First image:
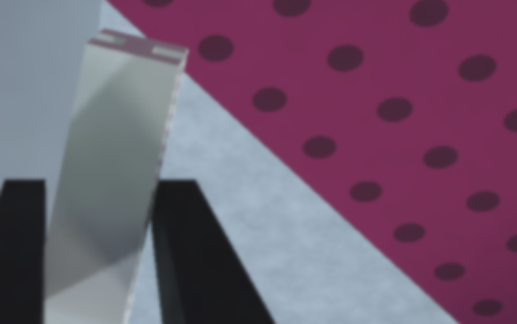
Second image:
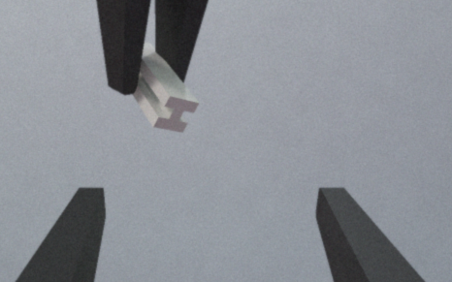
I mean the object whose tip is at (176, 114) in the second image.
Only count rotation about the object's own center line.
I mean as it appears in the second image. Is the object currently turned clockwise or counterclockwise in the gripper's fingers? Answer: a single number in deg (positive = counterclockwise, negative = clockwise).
-14
